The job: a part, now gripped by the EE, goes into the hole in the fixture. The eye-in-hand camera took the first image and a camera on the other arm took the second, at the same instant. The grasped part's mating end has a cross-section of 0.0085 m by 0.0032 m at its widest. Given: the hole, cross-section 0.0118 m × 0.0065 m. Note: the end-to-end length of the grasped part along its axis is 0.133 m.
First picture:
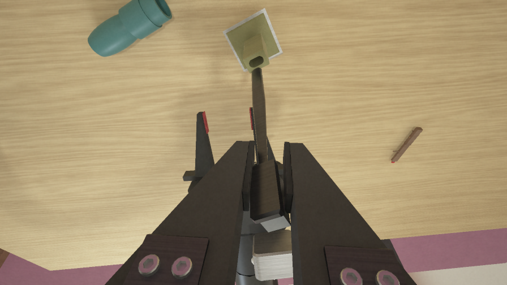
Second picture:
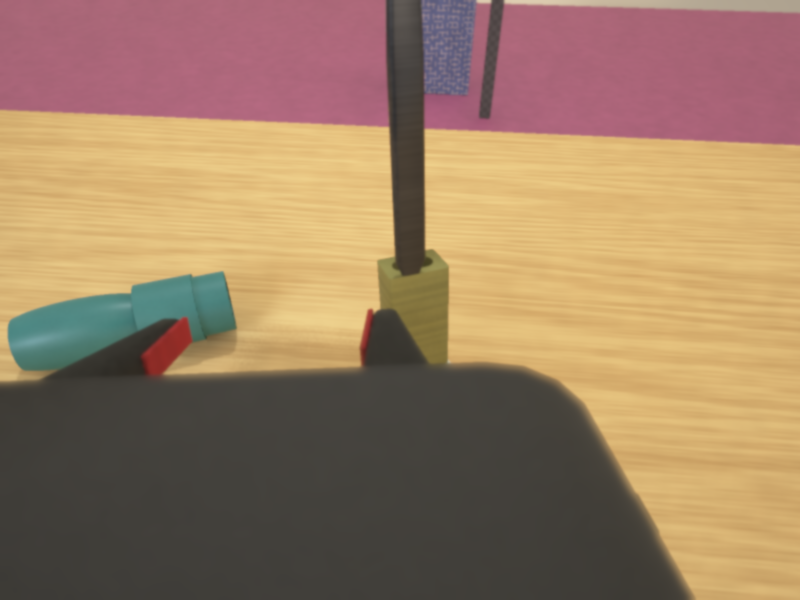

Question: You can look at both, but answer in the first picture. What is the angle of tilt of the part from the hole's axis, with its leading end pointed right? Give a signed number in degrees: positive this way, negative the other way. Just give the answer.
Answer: 0
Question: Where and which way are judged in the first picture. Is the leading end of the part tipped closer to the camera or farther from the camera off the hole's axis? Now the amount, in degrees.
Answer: 1° closer
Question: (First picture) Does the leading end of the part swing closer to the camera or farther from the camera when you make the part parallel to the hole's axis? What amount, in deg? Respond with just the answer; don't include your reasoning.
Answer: 1° farther
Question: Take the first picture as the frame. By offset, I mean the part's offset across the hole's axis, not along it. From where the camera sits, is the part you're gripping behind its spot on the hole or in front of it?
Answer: Behind
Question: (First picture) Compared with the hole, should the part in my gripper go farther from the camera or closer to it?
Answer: It should go closer to the camera.
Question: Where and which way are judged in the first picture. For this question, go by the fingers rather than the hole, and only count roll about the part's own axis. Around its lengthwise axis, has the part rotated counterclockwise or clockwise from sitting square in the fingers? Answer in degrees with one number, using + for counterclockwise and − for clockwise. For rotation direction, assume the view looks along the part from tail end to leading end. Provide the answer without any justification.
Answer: 26
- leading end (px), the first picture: (256, 69)
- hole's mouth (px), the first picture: (256, 61)
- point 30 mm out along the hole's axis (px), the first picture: (257, 77)
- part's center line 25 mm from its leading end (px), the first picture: (257, 82)
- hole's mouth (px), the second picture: (412, 263)
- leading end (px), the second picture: (410, 273)
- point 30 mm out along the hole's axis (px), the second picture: (409, 156)
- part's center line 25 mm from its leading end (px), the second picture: (408, 184)
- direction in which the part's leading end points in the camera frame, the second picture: [0.03, 0.84, 0.54]
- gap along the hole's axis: 0 mm
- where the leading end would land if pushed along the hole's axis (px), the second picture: (410, 273)
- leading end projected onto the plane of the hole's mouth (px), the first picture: (256, 69)
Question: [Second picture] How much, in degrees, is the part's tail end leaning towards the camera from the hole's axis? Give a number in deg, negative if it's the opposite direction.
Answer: 1
